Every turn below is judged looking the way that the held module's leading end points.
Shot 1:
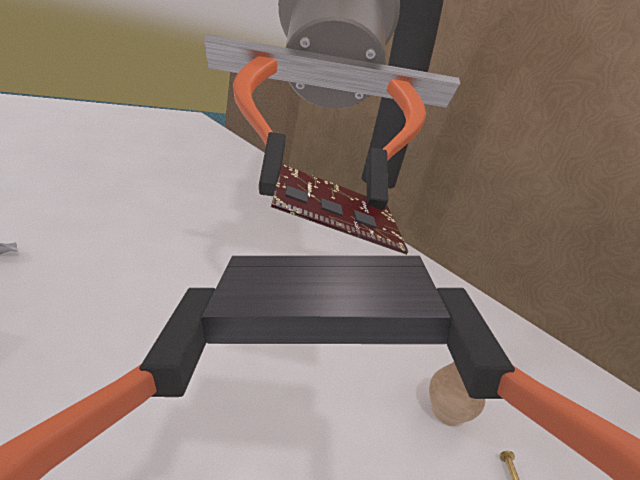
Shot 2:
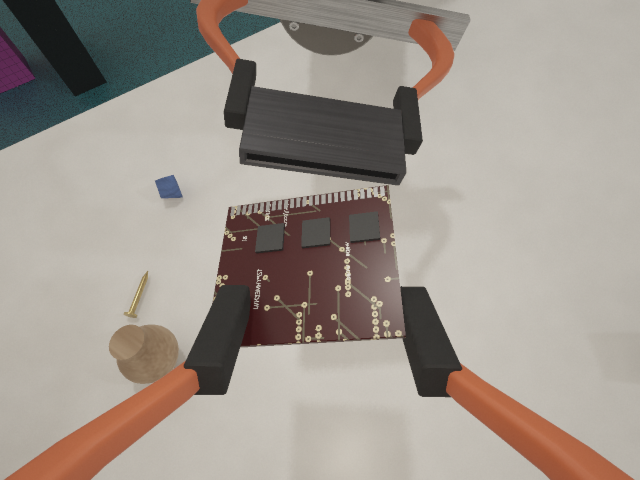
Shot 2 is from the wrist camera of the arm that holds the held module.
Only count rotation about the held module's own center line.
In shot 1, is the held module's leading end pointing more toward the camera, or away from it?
toward

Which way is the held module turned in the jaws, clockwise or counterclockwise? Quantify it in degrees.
13° counterclockwise
